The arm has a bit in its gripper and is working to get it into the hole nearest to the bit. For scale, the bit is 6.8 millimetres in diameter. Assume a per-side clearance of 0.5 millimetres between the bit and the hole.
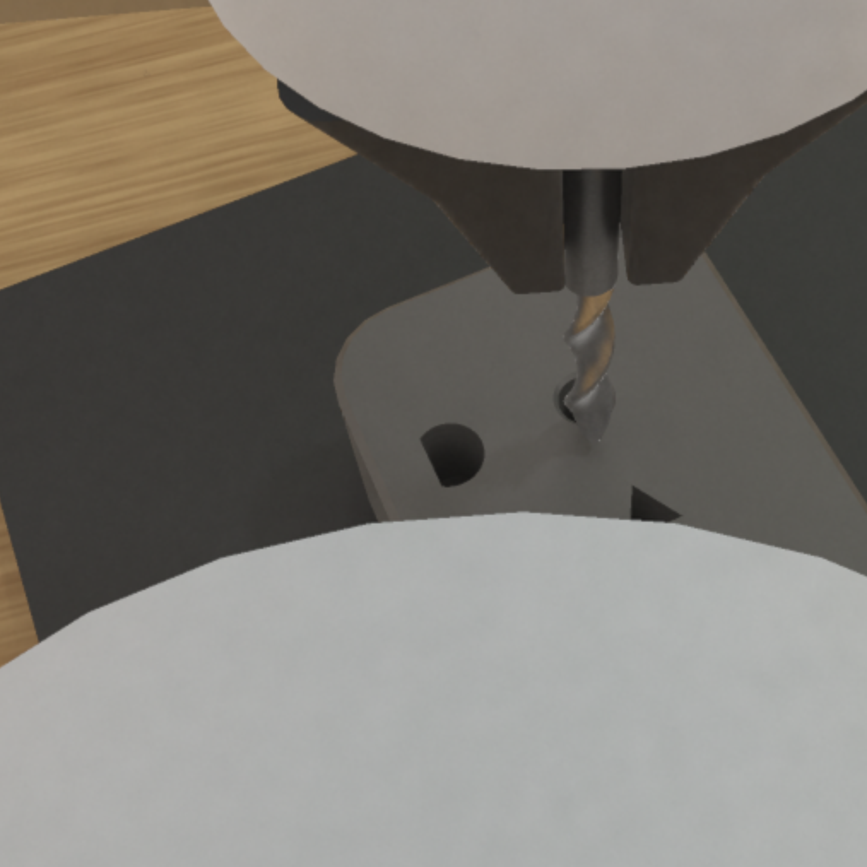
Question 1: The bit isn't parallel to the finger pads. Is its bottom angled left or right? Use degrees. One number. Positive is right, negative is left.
-1

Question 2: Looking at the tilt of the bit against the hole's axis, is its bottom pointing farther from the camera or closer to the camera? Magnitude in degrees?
farther, 1 deg

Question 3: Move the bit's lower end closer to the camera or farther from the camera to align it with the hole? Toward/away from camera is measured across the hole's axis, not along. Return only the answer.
farther

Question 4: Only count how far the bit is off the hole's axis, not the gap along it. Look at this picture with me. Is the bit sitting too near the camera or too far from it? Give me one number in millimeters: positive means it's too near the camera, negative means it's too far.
+5.5 mm

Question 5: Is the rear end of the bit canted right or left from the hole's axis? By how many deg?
right, 1 deg

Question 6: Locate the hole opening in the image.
x=584, y=397

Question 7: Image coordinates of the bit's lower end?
x=587, y=422

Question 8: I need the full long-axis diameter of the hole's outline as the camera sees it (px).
54 px

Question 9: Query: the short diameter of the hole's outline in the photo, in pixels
47 px

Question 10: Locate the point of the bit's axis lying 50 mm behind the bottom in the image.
x=590, y=216

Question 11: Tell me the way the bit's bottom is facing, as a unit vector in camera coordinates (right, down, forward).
[0.05, 0.54, 0.84]

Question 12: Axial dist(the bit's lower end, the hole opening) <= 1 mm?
no

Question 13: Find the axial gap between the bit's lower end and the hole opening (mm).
2.7 mm

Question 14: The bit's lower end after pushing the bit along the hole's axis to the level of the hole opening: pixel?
x=588, y=431

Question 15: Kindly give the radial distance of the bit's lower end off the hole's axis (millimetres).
5.5 mm
